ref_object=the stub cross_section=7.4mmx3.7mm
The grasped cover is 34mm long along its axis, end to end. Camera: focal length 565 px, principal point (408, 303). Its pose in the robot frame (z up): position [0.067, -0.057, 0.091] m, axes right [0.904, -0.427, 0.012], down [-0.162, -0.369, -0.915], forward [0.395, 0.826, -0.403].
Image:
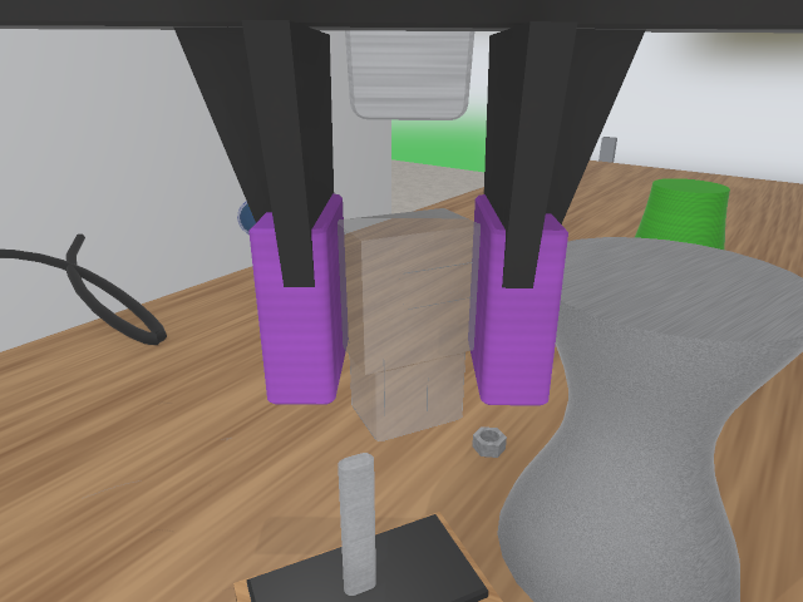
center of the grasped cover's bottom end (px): (406, 411)
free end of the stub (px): (355, 458)
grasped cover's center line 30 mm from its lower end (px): (406, 249)
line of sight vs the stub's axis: 51.1 deg
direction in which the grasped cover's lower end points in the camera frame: [0.00, 0.92, 0.39]
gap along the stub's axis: 15.9 mm
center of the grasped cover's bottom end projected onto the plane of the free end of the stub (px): (405, 482)

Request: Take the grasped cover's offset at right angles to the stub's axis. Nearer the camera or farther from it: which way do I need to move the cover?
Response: Farther from it.

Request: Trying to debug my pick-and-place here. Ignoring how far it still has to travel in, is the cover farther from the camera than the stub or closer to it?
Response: Closer

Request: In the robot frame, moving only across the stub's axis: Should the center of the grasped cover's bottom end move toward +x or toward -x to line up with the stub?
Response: -x

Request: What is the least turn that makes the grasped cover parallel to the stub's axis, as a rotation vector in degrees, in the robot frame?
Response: [1, 0, 0]

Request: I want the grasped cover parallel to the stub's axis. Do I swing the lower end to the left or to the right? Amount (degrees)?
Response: left, 0.4 deg

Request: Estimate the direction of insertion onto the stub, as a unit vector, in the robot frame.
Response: [0.00, 0.00, -1.00]

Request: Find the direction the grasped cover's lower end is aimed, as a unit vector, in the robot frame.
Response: [0.00, -0.01, -1.00]

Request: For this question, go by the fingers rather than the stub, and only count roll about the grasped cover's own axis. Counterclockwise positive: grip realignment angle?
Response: -25.7°

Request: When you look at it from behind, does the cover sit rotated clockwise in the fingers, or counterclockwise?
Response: counterclockwise

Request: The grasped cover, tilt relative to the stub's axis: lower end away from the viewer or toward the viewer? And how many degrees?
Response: toward, 0.7 deg

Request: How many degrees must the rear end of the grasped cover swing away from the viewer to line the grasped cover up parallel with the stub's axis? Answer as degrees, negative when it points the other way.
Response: -0.7
